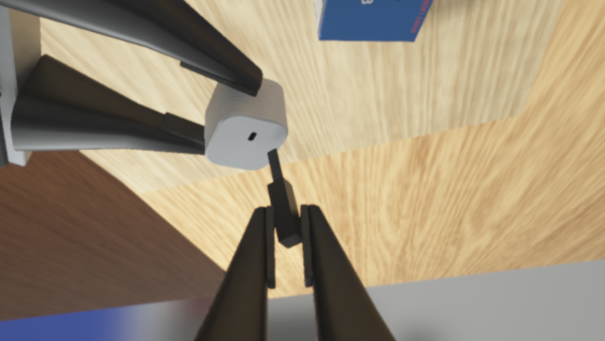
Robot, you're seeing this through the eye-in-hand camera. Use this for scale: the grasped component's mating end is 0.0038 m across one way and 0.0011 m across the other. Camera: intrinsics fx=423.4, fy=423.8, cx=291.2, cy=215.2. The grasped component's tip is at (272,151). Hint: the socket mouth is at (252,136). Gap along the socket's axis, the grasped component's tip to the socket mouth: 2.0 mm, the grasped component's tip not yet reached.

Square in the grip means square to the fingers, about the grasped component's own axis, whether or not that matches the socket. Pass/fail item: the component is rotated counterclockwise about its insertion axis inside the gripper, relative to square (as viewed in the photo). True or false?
True

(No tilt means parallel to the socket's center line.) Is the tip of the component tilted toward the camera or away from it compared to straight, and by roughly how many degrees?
Away from the camera, 6°

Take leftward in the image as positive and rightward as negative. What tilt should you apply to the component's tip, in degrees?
-5°

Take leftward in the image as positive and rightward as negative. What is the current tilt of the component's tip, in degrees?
5°

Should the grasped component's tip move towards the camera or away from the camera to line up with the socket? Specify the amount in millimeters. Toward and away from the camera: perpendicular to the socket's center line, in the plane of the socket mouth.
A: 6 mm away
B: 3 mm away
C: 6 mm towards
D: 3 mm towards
C

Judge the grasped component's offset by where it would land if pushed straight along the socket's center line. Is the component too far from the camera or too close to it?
Too far from the camera, by 6 mm.

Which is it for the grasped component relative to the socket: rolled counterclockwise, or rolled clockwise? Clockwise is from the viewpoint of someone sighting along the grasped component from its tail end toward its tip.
clockwise

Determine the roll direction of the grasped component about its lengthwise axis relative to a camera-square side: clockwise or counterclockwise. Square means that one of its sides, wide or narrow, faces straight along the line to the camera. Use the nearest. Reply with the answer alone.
counterclockwise
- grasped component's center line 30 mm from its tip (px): (288,226)
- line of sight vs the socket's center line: 52°
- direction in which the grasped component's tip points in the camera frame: [-0.19, -0.82, 0.55]
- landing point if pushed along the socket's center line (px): (271,146)
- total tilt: 8°
